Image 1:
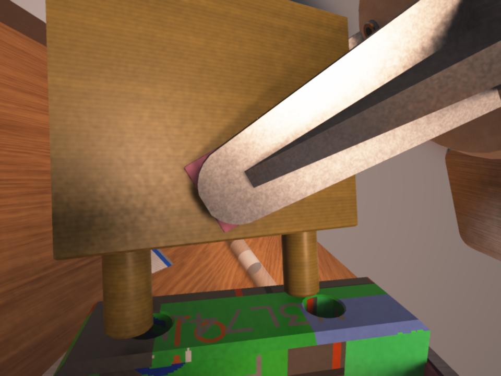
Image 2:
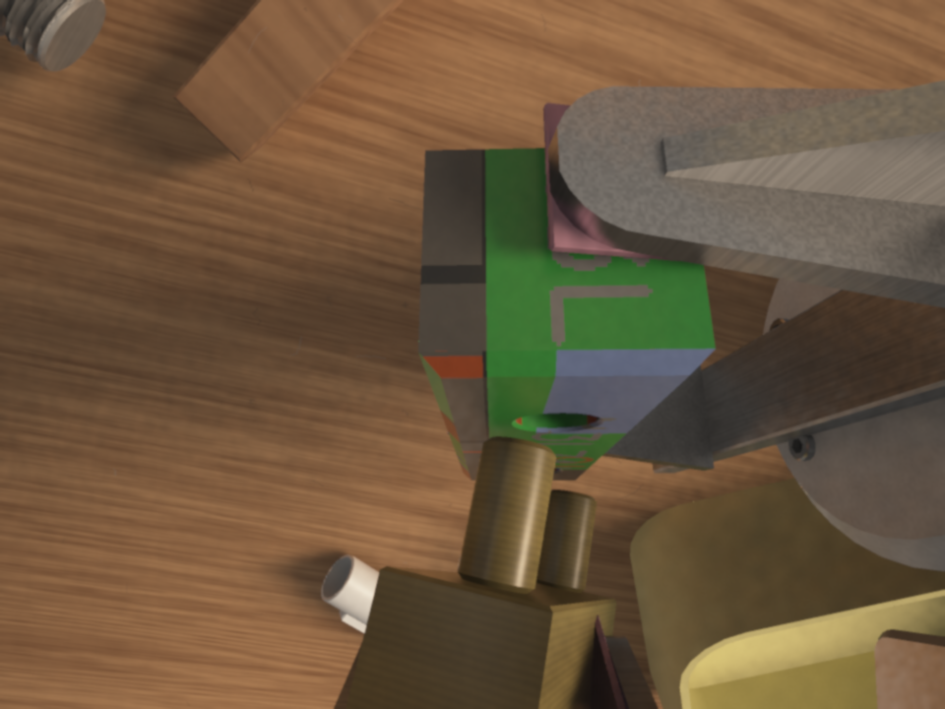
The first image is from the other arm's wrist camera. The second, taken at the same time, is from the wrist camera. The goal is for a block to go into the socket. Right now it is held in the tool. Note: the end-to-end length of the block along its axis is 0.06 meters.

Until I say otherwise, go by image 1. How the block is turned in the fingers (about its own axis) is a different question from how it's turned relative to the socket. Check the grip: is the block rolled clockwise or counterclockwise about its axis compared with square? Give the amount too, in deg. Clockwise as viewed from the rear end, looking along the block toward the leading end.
Counterclockwise, 16 degrees
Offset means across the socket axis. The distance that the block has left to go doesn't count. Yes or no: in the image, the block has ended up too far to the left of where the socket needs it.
Yes
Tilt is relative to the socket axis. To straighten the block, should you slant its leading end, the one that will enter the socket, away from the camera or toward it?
away
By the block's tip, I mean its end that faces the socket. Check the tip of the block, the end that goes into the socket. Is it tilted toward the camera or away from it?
Toward the camera
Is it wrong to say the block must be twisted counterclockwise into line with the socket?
Yes
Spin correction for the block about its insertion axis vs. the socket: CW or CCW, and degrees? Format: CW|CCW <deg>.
CW 16
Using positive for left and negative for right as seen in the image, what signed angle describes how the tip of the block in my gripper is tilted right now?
-2°
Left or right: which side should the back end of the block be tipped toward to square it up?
Right
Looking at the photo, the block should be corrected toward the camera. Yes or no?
No
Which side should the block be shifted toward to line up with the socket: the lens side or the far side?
the far side
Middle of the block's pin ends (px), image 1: (226, 308)
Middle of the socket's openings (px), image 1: (241, 314)
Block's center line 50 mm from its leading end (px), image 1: (216, 57)
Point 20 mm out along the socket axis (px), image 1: (240, 219)
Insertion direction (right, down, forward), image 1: [0.00, 0.98, 0.18]
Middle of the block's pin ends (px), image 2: (551, 474)
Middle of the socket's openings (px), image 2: (543, 452)
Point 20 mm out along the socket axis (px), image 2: (549, 619)
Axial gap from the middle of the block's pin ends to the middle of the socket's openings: 2 mm
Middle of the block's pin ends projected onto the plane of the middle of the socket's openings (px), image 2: (551, 456)
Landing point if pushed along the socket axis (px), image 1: (227, 319)
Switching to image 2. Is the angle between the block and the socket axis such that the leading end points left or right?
Right
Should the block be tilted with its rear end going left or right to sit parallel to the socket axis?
Right
